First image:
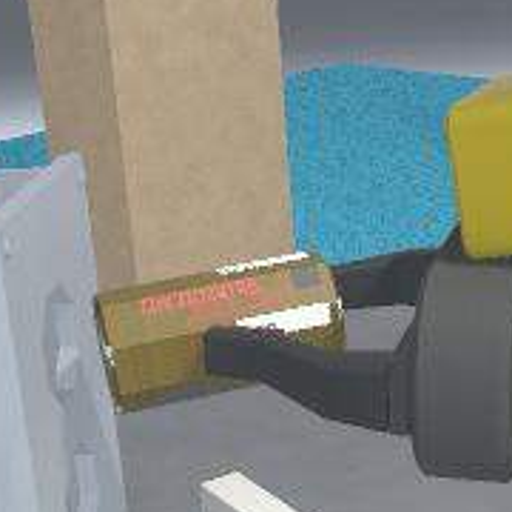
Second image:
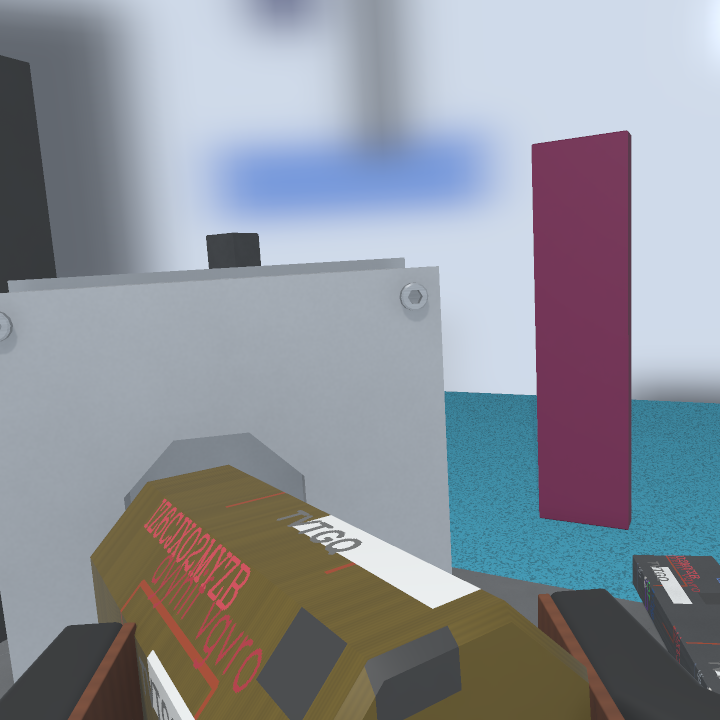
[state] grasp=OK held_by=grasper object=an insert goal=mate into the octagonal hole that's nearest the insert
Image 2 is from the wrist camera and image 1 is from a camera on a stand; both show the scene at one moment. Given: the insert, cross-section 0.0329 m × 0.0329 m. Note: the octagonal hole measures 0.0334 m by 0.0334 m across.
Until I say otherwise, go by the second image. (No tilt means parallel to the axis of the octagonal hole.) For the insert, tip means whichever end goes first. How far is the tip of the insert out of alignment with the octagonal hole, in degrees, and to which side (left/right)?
20 degrees, left

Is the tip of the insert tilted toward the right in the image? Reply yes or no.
no

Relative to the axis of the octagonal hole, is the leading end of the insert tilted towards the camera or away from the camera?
away

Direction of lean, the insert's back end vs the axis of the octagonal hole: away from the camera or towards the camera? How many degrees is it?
towards, 7 deg

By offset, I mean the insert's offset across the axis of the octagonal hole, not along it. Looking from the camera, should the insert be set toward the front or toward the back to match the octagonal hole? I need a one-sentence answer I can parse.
It should be set toward the front.

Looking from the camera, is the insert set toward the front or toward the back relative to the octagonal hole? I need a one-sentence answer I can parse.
It is set toward the back.
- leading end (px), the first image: (104, 354)
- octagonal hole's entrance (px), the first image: (61, 344)
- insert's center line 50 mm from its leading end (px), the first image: (271, 320)
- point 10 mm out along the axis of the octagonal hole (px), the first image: (94, 343)
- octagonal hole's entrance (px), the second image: (219, 521)
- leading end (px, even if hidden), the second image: (197, 566)
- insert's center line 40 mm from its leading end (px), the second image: (304, 673)
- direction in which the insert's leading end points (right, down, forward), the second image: [-0.53, -0.03, 0.85]
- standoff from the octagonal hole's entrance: 14 mm
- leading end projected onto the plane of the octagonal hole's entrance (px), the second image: (201, 534)
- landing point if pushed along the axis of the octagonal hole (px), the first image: (58, 355)
